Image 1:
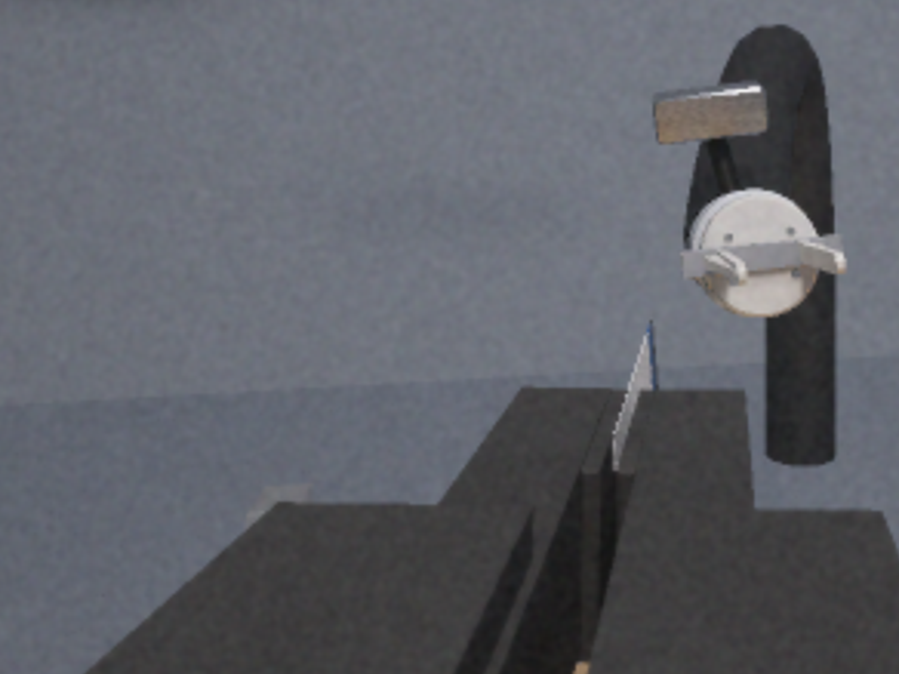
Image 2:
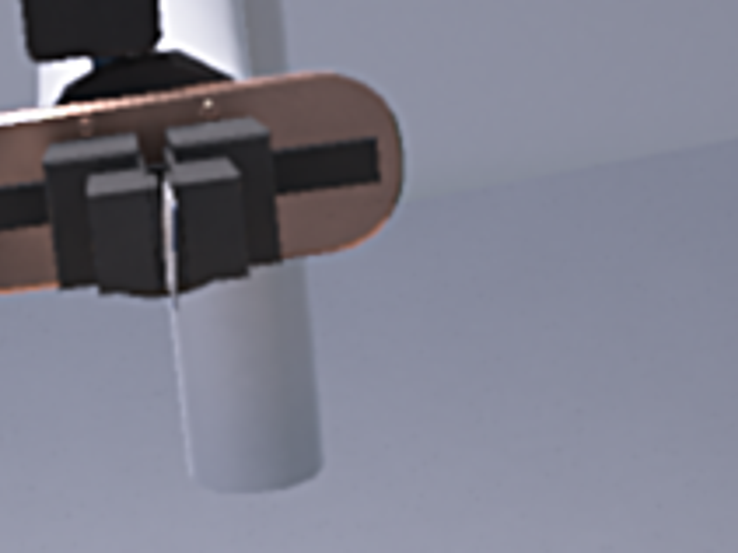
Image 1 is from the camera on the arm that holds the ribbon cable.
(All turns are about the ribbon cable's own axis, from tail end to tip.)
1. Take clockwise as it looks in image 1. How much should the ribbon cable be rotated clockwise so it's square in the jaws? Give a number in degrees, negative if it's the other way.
+5.4
